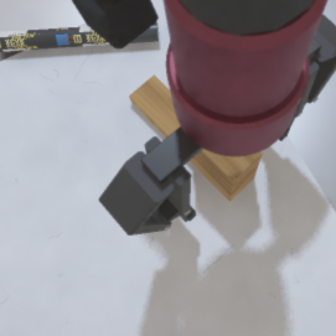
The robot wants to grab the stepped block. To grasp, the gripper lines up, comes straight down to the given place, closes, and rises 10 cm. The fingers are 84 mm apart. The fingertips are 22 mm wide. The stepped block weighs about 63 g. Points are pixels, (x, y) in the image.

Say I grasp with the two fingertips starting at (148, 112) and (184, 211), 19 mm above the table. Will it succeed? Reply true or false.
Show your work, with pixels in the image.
Way in: clear.
Between the pads: nothing. They close 7 mm short of it.
Answer: false
